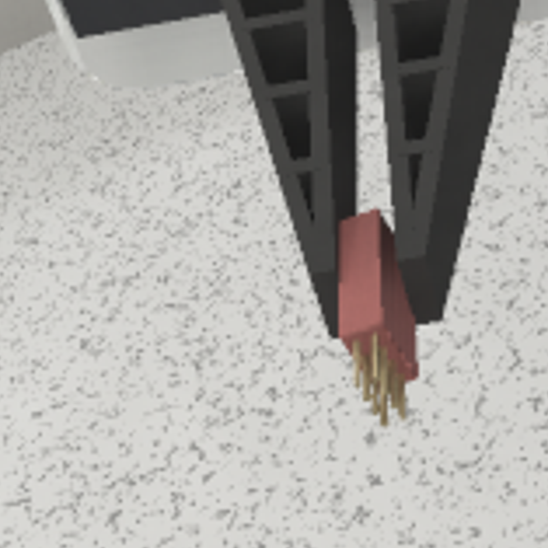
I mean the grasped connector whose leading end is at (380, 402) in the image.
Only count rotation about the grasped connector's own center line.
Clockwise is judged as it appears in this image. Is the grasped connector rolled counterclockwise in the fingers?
Yes
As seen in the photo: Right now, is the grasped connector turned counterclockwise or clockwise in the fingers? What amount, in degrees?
14° counterclockwise
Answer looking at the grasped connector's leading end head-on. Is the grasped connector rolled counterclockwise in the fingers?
Yes
